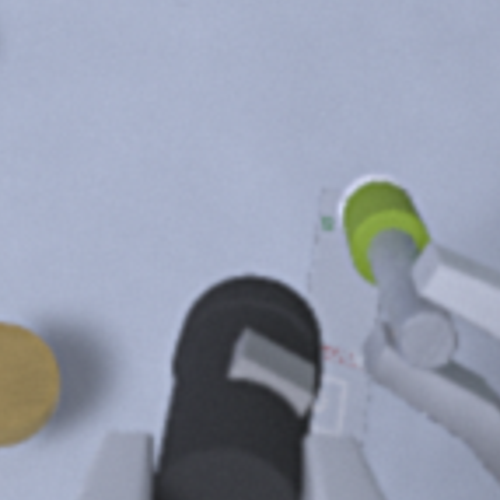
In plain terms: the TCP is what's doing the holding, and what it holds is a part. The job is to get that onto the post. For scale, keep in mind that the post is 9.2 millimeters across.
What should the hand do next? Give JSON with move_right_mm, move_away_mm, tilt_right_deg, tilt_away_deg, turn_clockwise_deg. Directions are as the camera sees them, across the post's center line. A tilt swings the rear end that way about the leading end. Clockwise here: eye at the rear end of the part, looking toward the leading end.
{"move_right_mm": 25.5, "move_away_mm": 6.6, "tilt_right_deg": 3, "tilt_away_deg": 1, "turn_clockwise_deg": 0}
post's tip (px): (427, 343)
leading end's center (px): (251, 342)
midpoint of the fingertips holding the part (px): (227, 489)
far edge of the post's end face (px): (431, 367)
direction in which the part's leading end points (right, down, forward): [0.07, -0.35, 0.93]
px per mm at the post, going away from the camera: 6.2
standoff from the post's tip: 0.34 cm
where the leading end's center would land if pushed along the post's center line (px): (251, 334)
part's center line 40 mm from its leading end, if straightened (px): (250, 463)
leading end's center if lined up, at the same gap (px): (430, 351)
